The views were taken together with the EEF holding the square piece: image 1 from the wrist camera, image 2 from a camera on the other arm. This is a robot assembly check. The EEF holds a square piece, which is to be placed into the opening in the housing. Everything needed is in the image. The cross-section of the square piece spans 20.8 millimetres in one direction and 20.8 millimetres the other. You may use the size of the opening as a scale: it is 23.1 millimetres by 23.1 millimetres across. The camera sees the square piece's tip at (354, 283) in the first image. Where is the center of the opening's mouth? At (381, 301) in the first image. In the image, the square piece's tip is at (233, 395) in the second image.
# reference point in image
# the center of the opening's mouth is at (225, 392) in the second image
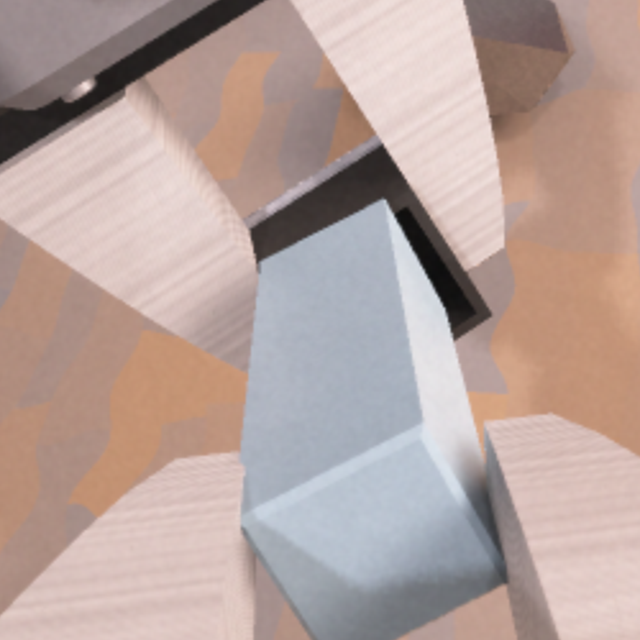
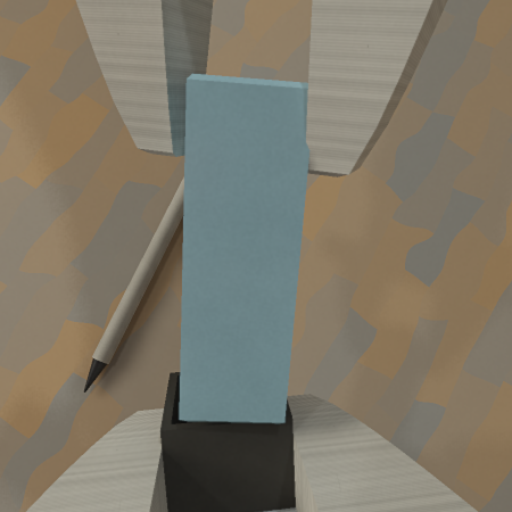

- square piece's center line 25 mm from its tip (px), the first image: (360, 361)
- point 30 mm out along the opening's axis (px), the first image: (425, 402)
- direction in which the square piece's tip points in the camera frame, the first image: [-0.13, -0.24, 0.96]
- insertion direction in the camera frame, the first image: [-0.27, -0.27, 0.92]
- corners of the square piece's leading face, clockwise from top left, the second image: (193, 371), (274, 373), (279, 423), (184, 421)
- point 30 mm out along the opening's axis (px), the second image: (217, 266)
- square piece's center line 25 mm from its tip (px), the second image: (239, 288)
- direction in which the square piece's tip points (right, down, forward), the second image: [-0.07, 0.95, 0.29]
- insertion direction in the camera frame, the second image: [0.04, 0.98, 0.21]
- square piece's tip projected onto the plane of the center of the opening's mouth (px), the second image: (233, 406)
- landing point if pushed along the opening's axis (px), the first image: (351, 276)
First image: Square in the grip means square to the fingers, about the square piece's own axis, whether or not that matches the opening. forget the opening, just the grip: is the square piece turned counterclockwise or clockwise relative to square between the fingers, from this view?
counterclockwise
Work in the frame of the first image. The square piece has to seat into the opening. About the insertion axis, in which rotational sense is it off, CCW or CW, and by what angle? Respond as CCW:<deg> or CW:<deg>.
CW:3.8
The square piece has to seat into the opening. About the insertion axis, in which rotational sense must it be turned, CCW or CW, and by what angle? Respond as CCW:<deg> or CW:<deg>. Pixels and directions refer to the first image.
CCW:3.8
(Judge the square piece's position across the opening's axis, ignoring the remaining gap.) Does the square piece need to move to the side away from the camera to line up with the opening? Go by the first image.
Yes
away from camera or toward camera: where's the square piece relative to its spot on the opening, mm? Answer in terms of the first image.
toward camera, 6 mm
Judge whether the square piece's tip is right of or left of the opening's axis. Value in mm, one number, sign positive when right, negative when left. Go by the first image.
-3
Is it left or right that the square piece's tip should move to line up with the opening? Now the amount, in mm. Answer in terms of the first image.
3 mm right
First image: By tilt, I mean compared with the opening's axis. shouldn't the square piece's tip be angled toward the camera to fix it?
yes
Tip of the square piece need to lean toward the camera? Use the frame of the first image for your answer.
Yes
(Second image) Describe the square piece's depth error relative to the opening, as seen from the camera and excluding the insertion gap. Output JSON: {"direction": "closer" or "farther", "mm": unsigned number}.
{"direction": "closer", "mm": 7}
